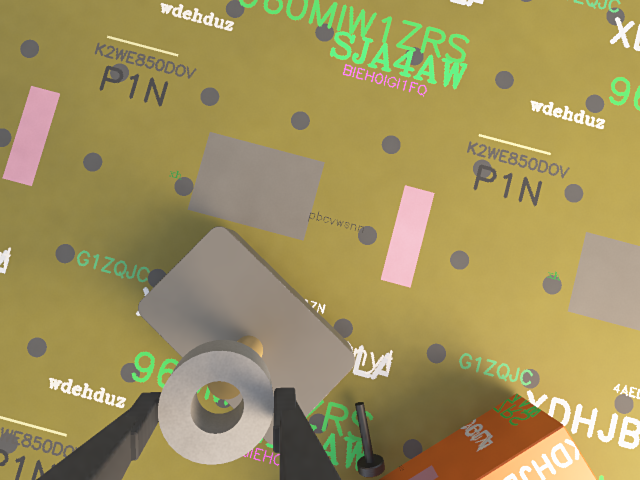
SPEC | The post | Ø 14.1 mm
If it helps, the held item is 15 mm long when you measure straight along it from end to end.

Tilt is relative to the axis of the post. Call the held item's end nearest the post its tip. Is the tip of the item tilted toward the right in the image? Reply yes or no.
no
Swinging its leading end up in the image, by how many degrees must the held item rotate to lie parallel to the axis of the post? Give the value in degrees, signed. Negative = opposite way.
-2
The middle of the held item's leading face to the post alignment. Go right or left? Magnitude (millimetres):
0.4 mm left
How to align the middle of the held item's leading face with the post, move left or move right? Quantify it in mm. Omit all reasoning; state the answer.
0.4 mm left
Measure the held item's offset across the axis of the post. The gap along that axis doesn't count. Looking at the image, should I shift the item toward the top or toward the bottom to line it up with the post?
Shift it toward the top of the image.
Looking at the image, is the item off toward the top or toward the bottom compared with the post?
It's off toward the bottom of the image.
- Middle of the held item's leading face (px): (220, 390)
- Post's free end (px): (226, 380)
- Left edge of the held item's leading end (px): (168, 393)
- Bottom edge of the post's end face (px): (225, 399)
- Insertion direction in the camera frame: [-0.01, 0.05, 1.00]
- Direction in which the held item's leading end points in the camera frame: [-0.18, 0.01, 0.98]
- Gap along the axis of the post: 9.1 mm
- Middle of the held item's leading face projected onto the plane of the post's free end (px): (227, 381)
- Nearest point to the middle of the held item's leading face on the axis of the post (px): (219, 388)
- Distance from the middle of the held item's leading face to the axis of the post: 0.8 mm
